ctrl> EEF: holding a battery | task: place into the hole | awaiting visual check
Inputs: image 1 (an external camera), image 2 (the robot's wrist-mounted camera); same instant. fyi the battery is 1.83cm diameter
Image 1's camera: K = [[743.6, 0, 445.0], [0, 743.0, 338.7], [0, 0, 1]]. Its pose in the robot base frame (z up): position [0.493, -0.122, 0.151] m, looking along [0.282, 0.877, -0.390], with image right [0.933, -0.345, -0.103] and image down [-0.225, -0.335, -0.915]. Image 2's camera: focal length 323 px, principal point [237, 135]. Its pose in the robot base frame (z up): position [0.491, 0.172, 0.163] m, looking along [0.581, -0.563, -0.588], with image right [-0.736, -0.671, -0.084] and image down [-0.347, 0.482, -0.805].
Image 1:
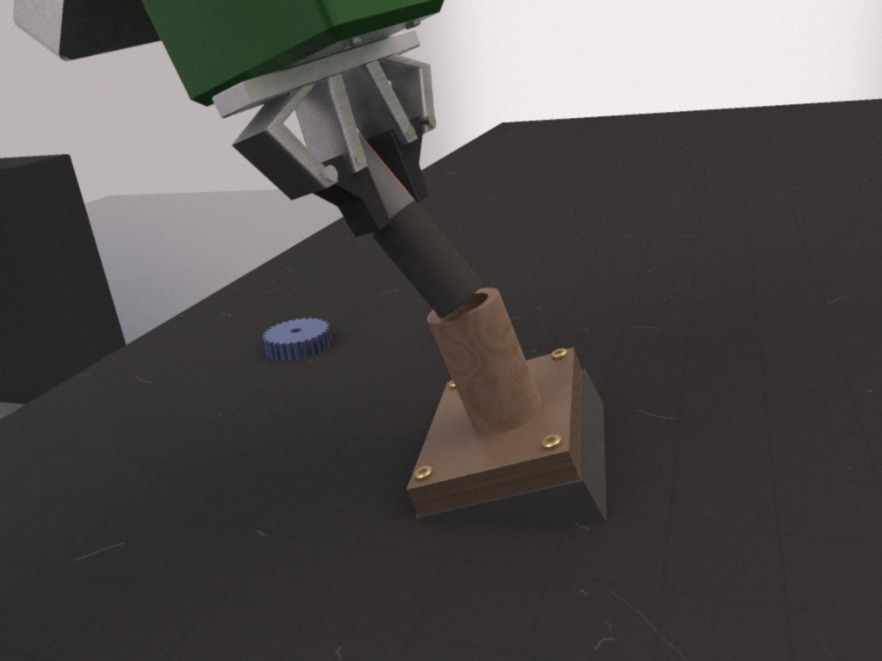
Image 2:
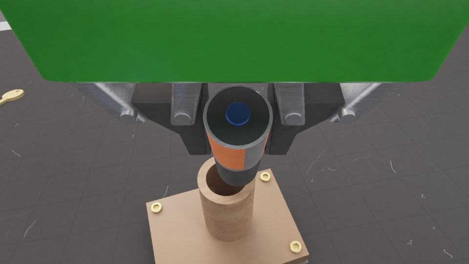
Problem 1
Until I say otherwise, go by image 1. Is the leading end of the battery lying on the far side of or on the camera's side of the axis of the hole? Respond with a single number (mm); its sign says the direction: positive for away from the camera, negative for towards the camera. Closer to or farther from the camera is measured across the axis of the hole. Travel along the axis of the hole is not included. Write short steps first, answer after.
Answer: Image 1: tip at [462, 301], hole at [462, 305]
Image 2: tip at [237, 166], hole at [226, 177]
Let g be the gap along the axis, d the offset away from image 1's camera, and s the offset to the right in image 1
s ≈ 0.4 mm
In image 1 it looks 1.2 mm out along the axis: 0.96 g + 0.29 d = 1.2
In image 2 it looks 5.4 mm across the axis (right is positive): -0.87 d - 0.5 s = 5.4
Solving: g = 3.2 mm, d = -6.4 mm
=> -6.4
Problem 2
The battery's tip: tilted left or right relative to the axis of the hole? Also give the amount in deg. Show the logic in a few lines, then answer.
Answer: Tip at [462, 301]
30 mm back along its center line: [403, 231]
If it were straight, that would be at [428, 217]
The difference has a component of 27.9 px left
At about 3.09 px/mm, that's 27.9 / 3.09 = 9.0 mm
Its back end leans asin(9.0 / 30) = 17° that way, so its tip points right
=> Right, 17 degrees
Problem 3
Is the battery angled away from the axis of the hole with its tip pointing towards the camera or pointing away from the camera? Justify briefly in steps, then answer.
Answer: If it were straight, the battery would be seen about 74° from end-on
It's seen about 86° from end-on
Its back end leans 86 - 74 = 12° away from the camera, so its tip points towards the camera
=> Towards
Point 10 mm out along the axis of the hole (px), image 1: [451, 278]
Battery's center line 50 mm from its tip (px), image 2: [237, 132]
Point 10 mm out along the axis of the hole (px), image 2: [225, 165]
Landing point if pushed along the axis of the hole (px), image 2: [237, 170]
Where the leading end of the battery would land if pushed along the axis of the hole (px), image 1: [465, 309]
